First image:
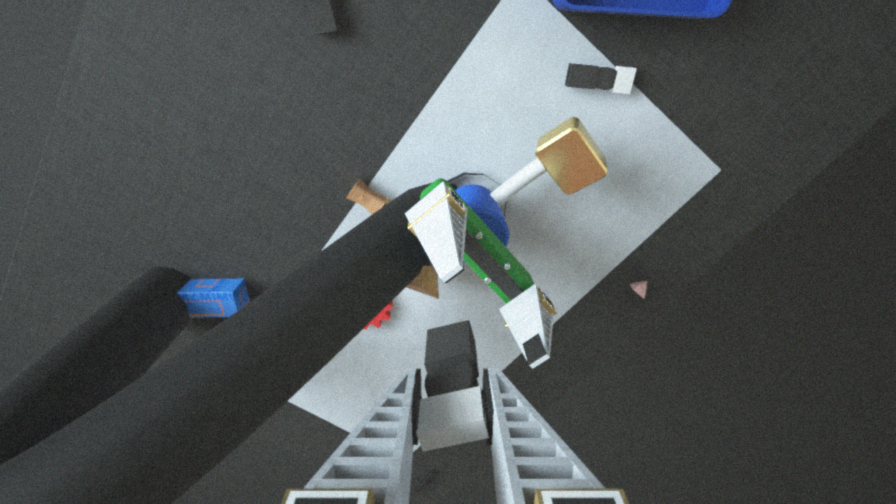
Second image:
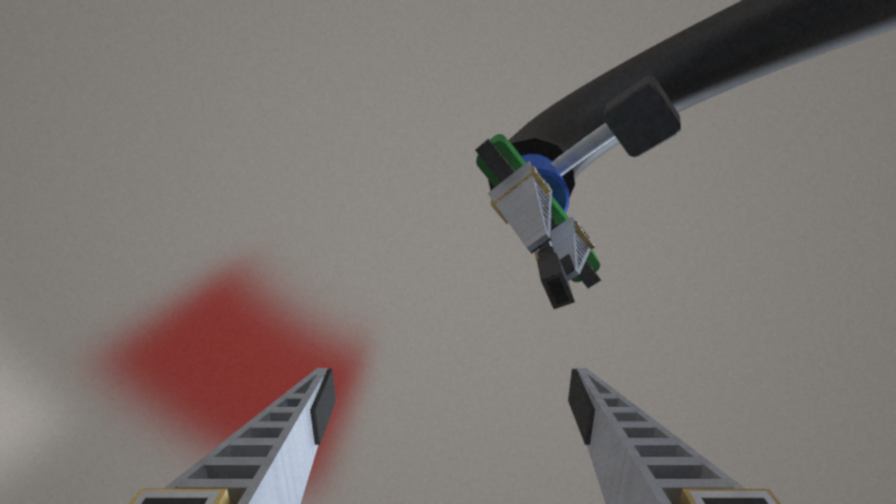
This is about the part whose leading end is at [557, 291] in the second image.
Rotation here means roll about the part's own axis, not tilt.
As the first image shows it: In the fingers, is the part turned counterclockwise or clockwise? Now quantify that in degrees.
14.9° counterclockwise
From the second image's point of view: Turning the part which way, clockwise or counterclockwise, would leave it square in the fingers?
Counterclockwise
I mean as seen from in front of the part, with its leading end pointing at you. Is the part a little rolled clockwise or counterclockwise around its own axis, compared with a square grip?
Clockwise
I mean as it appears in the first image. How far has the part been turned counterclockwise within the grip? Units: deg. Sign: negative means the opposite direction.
14.9
